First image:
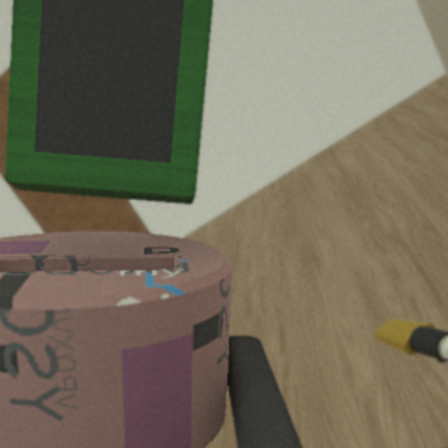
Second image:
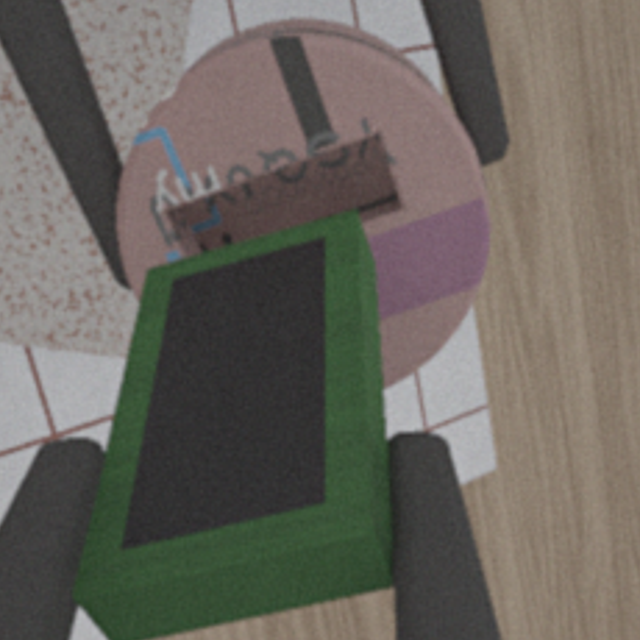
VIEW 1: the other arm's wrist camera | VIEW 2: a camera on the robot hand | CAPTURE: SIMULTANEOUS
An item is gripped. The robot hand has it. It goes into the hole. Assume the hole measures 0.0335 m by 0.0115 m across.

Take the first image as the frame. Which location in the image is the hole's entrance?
[78, 262]
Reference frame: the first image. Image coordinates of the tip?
[103, 193]
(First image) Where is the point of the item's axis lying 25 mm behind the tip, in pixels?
[113, 36]
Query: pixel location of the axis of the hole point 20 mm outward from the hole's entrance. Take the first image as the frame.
[70, 136]
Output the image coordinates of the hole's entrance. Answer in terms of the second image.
[284, 211]
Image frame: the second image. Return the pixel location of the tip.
[261, 265]
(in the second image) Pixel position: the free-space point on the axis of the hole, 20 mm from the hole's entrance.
[279, 250]
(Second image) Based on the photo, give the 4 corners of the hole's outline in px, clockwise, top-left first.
[164, 213], [377, 134], [403, 209], [196, 283]
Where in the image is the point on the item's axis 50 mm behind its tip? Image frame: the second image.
[240, 524]
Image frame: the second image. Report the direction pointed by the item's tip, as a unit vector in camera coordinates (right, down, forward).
[-0.04, -0.70, 0.71]
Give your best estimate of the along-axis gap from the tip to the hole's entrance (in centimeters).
1.09 cm
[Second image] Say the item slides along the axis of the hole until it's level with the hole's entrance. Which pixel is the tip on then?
[265, 243]
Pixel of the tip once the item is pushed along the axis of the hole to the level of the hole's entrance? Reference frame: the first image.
[105, 257]
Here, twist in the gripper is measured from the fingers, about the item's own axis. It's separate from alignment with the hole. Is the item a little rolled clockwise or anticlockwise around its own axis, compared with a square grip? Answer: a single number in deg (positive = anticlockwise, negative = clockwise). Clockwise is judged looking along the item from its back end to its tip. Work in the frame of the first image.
+16.1
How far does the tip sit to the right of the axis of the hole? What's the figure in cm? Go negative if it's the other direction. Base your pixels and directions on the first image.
+0.48
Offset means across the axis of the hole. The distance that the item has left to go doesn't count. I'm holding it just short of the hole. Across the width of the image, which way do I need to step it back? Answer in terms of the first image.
To the left.
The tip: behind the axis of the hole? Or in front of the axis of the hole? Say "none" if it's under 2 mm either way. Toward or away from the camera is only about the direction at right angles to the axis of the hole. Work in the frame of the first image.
behind
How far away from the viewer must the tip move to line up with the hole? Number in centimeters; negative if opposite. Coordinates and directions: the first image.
-0.31
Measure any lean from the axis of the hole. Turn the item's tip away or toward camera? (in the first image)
away
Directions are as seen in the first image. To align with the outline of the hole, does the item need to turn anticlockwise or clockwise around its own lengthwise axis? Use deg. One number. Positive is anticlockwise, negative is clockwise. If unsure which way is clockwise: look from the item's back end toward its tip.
+2.1
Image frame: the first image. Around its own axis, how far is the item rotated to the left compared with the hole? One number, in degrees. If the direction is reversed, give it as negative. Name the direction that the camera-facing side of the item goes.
+2.1
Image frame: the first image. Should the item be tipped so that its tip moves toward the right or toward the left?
Its tip should move toward the right.
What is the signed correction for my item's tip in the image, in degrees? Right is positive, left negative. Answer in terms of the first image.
6.8°
